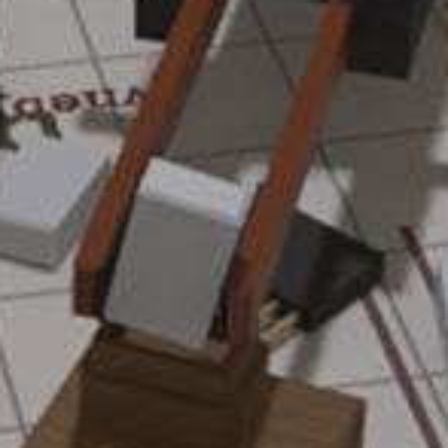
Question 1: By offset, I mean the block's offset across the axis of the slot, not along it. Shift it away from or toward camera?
Away
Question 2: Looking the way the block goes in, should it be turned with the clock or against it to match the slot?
With it
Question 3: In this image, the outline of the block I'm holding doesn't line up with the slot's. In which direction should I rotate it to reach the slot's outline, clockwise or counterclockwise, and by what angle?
Clockwise, 8.0°.
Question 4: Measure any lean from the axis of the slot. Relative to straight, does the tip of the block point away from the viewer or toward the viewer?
away
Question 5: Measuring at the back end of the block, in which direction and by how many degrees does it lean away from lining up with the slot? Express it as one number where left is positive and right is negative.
-11.0°
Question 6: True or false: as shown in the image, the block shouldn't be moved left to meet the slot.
True
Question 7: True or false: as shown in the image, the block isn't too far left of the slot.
False
